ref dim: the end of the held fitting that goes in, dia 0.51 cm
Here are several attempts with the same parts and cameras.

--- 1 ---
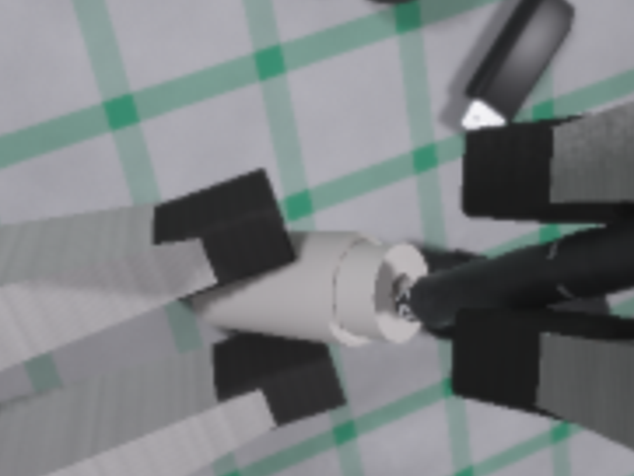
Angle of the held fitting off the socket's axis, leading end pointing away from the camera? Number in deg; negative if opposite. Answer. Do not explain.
+25

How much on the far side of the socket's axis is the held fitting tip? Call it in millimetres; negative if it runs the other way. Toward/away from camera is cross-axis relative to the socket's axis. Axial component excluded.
+0.3

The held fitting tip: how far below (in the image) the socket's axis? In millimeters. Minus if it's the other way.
+1.7

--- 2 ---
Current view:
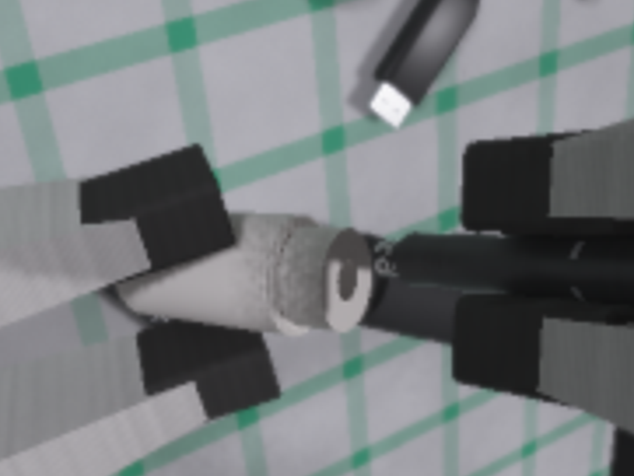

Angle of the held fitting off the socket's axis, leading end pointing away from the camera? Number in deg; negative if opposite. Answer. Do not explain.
+20

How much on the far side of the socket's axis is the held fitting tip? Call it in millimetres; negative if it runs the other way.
+6.9

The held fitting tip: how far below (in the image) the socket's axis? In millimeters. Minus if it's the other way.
-3.6
